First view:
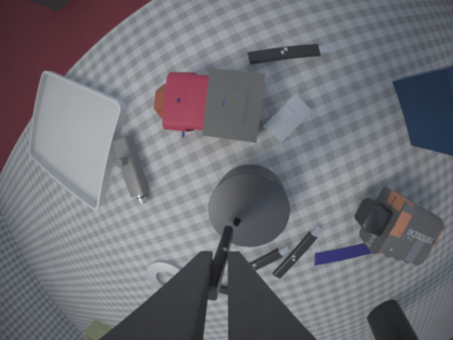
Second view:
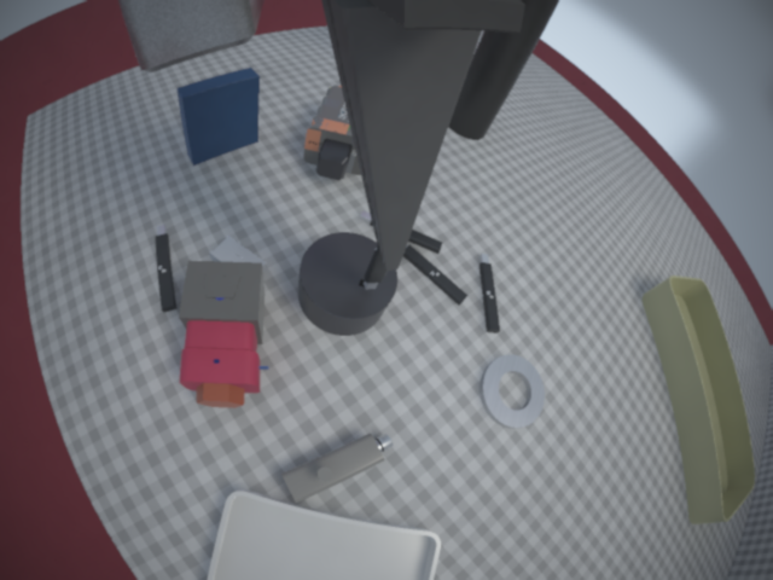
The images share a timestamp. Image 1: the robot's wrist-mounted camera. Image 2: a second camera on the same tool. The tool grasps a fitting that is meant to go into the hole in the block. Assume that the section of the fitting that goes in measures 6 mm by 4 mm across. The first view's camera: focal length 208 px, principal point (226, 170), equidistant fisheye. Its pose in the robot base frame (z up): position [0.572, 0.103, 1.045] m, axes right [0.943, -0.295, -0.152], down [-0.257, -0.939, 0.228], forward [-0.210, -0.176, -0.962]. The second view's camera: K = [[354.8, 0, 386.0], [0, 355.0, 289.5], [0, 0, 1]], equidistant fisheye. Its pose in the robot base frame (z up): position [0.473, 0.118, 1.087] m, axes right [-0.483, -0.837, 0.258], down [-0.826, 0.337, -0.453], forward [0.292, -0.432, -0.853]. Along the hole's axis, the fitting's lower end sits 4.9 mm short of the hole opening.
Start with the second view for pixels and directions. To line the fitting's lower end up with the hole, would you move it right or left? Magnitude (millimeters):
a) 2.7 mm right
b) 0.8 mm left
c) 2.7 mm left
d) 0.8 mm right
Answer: c
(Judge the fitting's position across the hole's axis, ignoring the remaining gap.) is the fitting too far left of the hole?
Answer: no
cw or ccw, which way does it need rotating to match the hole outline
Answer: cw
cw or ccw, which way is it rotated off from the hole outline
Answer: ccw
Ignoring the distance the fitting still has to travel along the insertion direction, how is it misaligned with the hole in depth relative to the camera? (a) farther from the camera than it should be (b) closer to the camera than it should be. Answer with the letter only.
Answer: b
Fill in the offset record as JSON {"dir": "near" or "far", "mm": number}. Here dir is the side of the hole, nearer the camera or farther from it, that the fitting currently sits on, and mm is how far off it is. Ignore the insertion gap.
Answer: {"dir": "near", "mm": 2.9}
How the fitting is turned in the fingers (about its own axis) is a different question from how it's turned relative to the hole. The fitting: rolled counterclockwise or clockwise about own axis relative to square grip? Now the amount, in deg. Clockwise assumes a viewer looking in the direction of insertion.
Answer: Hard to tell from this view: probably between 11° clockwise and 17° counterclockwise. A closer look or another angle would help.
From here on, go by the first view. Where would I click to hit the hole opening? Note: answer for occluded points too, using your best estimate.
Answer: (236, 222)
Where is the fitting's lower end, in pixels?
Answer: (230, 226)
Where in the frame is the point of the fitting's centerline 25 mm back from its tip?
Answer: (224, 246)
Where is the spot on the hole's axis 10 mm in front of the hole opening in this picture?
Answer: (235, 229)
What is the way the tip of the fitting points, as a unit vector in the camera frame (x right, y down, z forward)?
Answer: [0.15, -0.23, 0.96]
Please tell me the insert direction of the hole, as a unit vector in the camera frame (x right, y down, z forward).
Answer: [0.15, -0.23, 0.96]
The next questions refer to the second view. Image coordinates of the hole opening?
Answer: (365, 283)
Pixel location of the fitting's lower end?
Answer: (369, 285)
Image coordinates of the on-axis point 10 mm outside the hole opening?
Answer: (369, 275)
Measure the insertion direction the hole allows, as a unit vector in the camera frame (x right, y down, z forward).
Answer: [-0.26, 0.45, 0.85]
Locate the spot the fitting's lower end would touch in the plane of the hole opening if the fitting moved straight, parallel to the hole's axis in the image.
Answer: (367, 289)
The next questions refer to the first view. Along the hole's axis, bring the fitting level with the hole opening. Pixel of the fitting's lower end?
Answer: (231, 222)
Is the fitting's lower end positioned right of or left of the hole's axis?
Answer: left
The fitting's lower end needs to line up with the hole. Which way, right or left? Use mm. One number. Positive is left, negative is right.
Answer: -3.6
